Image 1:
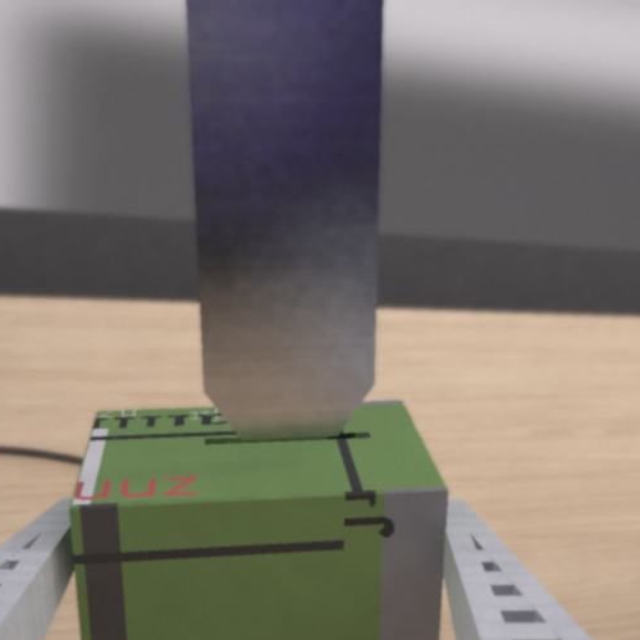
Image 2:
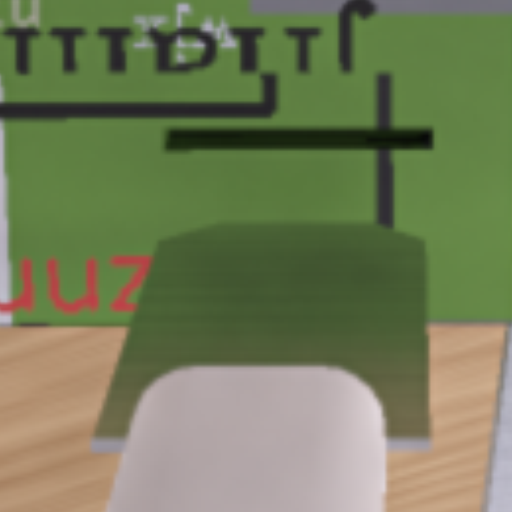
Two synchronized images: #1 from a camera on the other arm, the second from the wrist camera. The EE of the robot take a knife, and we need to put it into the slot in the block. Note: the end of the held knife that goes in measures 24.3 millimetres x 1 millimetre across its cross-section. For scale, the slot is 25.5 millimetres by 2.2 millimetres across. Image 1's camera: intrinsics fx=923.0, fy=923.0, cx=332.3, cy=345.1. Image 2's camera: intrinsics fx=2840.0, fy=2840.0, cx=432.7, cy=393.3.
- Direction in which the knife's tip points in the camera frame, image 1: [-0.01, 0.94, 0.34]
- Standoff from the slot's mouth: 0.4 cm
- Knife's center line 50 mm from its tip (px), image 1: (286, 80)
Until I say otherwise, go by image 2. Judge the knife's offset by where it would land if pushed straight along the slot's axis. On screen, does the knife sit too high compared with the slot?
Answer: No
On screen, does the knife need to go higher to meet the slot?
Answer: Yes
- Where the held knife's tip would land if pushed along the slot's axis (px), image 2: (296, 215)
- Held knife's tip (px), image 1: (290, 437)
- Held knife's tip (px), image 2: (295, 224)
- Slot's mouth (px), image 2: (298, 138)
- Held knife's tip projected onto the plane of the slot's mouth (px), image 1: (290, 459)
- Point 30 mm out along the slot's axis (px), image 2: (288, 210)
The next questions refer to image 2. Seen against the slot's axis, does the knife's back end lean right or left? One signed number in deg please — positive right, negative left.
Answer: -0.6
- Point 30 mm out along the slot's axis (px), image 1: (287, 247)
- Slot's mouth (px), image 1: (288, 438)
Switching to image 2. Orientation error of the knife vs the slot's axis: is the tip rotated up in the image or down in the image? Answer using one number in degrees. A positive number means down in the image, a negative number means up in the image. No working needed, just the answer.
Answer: -0.8
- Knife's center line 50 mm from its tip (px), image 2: (270, 383)
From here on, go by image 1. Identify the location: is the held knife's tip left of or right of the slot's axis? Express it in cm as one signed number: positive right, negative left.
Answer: 0.0
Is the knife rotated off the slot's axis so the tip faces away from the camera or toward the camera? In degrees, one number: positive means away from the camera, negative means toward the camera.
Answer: 0.9
